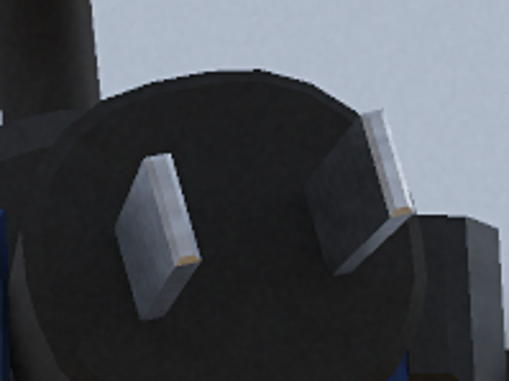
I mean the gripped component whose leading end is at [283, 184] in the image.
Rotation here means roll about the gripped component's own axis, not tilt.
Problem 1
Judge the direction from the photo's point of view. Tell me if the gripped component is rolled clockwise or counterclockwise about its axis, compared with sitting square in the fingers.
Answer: Counterclockwise
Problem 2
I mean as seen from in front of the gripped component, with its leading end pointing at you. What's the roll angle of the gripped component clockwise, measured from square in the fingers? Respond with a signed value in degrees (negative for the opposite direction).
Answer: -13
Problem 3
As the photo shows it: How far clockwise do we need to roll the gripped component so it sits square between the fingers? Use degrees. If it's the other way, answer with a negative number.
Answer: 13
